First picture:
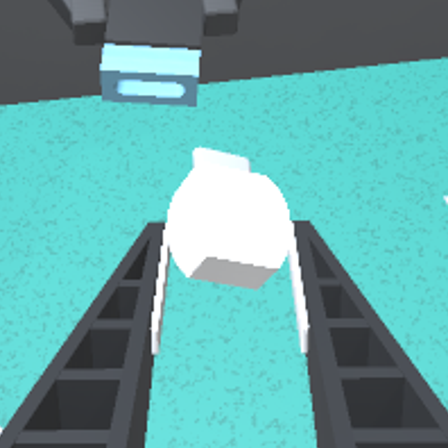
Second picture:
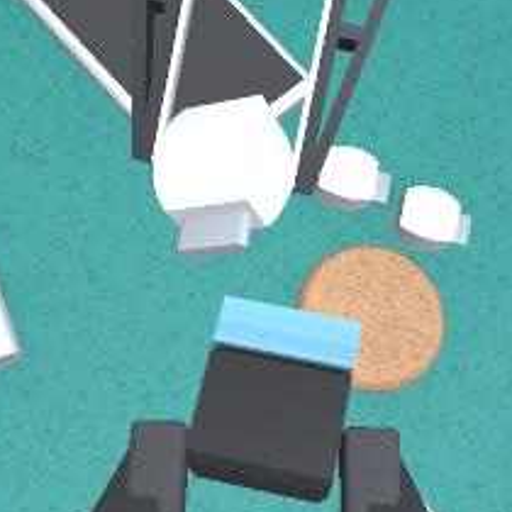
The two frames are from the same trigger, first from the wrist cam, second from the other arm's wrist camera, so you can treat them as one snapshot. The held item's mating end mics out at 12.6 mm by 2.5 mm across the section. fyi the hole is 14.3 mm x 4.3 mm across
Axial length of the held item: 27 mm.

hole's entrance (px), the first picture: [149, 88]
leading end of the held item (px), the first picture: [221, 155]
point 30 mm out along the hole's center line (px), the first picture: [137, 212]
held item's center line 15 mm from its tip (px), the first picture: [227, 218]
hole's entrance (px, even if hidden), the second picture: [291, 323]
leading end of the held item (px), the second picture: [211, 251]
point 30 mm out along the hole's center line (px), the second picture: [328, 157]
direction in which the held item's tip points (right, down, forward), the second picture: [-0.11, 0.89, -0.45]
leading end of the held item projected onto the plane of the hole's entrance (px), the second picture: [192, 317]
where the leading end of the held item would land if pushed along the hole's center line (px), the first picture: [222, 109]
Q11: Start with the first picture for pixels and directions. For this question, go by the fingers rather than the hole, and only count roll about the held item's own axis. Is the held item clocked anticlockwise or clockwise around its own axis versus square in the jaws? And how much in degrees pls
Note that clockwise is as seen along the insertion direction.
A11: 27.0 deg clockwise
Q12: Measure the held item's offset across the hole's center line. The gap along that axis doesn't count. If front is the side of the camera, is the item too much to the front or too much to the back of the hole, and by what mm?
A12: Too much to the back, 5 mm.
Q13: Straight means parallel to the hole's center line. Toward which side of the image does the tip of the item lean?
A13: Left
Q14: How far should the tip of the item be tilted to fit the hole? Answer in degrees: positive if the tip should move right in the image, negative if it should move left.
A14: +6.1°
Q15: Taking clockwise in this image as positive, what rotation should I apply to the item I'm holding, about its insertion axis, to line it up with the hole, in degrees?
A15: -22.7°
